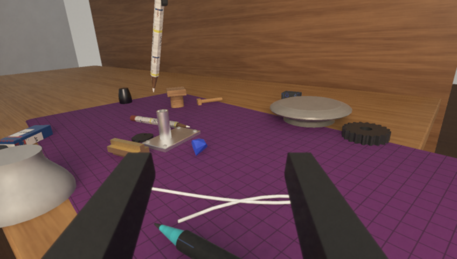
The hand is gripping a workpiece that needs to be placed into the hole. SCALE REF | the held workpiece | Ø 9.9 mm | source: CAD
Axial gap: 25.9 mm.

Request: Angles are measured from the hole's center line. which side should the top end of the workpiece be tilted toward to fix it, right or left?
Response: left

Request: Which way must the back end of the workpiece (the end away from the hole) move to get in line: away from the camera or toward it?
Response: Away from the camera

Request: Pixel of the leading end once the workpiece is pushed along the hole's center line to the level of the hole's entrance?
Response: (156, 111)

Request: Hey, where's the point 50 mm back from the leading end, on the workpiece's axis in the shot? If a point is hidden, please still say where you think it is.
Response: (156, 53)

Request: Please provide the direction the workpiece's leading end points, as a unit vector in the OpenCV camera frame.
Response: [-0.22, 0.79, 0.58]

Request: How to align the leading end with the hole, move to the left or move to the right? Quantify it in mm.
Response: Right, 7.6 mm

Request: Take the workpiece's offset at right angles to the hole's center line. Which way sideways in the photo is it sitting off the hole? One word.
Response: left

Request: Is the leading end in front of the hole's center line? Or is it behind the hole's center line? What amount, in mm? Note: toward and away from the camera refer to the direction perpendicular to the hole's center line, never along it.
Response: Can't tell exactly from this view: somewhere between 15.0 mm in front and 6.0 mm behind. A closer look or another angle would help.

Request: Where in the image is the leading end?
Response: (153, 91)

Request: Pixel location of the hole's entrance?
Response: (162, 110)
